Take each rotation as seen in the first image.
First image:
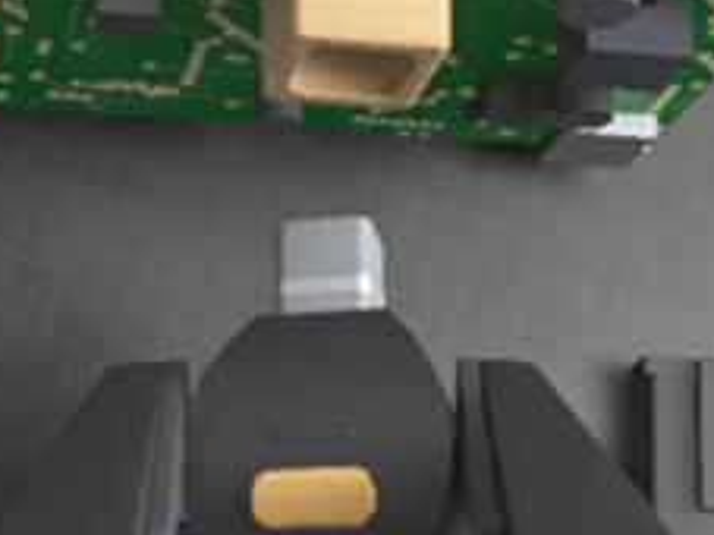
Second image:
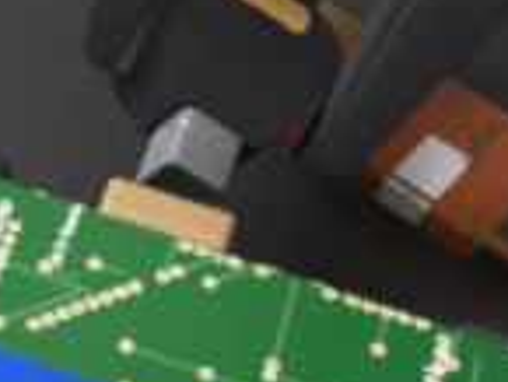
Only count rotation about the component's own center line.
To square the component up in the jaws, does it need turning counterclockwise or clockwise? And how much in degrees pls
Clockwise, 11°
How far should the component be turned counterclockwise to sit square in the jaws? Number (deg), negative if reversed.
-11
